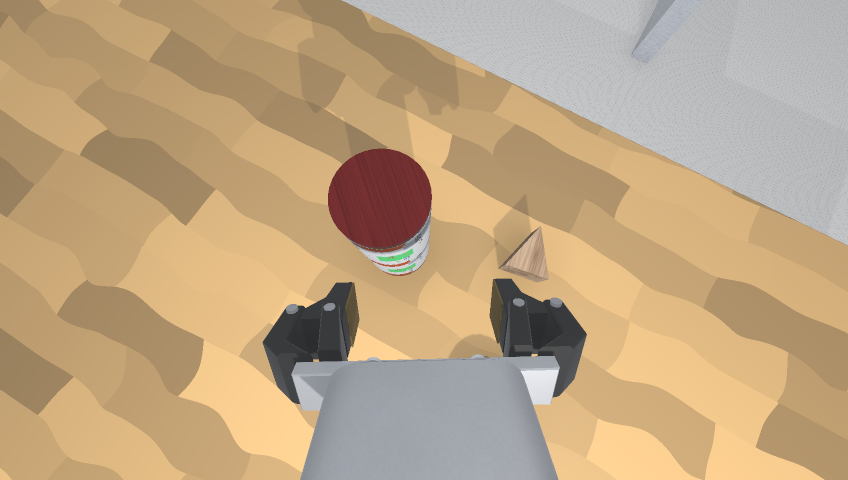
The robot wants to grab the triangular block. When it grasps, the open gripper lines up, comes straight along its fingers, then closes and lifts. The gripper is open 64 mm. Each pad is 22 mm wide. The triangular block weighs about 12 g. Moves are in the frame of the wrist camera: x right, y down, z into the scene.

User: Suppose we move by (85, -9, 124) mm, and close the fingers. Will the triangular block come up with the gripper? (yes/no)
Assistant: yes

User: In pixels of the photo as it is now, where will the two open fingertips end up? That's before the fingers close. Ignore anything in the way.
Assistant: (485, 263) and (560, 261)

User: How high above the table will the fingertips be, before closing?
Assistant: 14 mm

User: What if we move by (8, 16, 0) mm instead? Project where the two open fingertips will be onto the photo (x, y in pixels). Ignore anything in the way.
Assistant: (374, 334) and (508, 331)

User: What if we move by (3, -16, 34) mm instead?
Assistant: (374, 263) and (485, 260)

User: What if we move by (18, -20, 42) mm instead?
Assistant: (400, 255) and (506, 253)

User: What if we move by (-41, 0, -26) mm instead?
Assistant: (239, 313) and (401, 309)
